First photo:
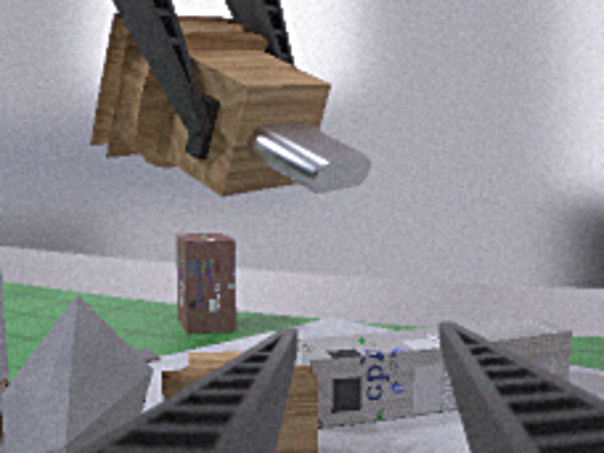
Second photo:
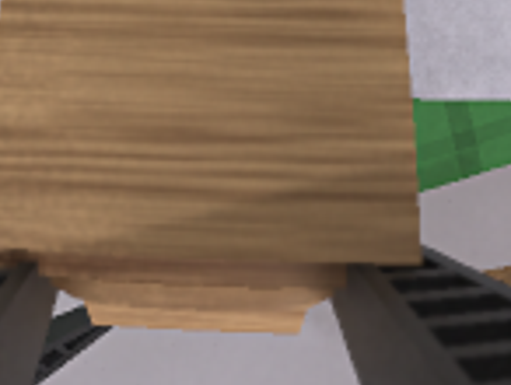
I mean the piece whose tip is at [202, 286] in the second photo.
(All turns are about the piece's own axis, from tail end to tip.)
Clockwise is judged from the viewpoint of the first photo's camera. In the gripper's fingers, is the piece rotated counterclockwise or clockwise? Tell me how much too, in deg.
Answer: counterclockwise, 5 degrees
